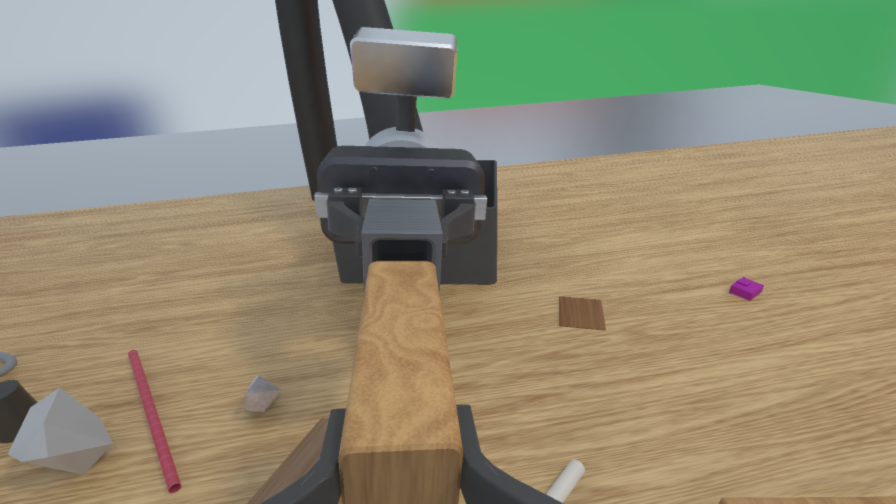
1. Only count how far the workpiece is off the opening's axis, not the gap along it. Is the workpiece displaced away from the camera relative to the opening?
No
